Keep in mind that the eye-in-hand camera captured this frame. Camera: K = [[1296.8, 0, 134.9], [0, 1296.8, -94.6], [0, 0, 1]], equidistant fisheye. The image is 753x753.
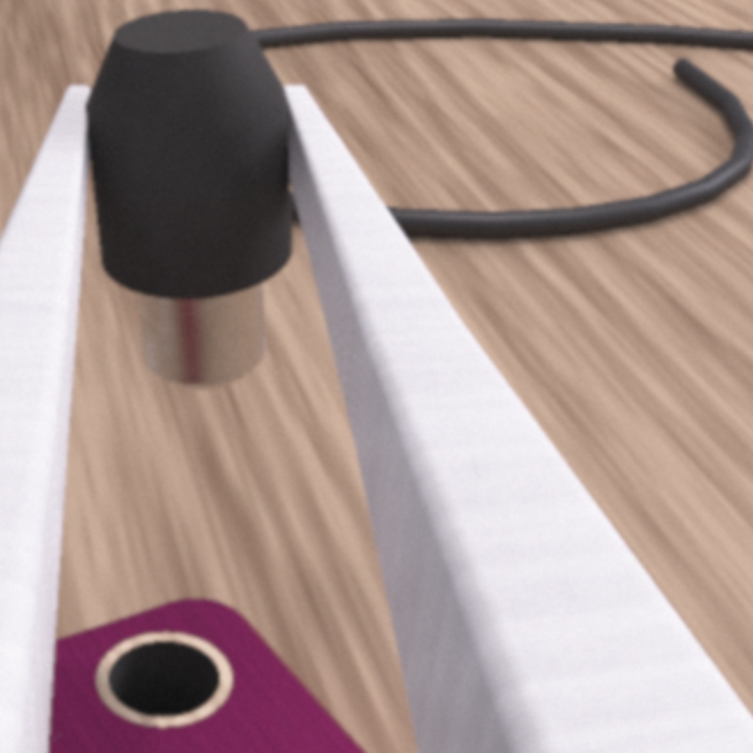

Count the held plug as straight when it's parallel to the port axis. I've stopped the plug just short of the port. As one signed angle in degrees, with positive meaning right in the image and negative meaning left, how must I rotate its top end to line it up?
4°

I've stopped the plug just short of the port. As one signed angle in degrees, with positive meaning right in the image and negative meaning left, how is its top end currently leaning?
-4°

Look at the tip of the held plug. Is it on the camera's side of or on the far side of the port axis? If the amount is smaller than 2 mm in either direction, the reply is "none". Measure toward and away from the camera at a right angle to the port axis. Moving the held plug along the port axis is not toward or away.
far side

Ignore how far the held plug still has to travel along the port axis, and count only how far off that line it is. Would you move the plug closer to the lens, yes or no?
Yes

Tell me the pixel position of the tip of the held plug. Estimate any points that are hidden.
[205, 365]

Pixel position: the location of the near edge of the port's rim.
[163, 718]

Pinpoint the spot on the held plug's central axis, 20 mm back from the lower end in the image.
[192, 198]

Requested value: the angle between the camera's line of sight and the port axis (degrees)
43

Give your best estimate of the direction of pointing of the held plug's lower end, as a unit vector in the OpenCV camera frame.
[0.08, 0.97, 0.22]

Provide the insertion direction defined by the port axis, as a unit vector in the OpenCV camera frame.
[0.02, 0.97, 0.22]

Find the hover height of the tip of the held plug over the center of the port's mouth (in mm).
41.8
